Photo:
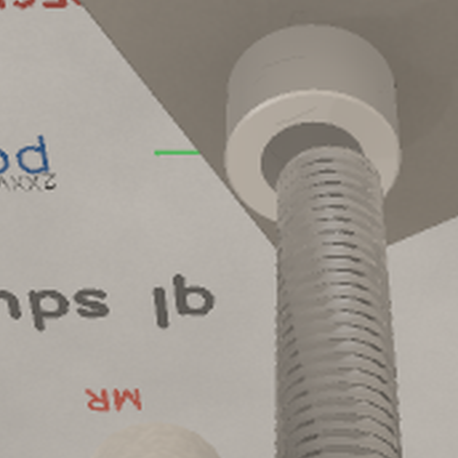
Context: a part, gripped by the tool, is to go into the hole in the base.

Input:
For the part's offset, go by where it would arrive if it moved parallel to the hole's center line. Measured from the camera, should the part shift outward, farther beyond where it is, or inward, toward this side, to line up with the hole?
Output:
Outward
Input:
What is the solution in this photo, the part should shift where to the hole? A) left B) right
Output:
A
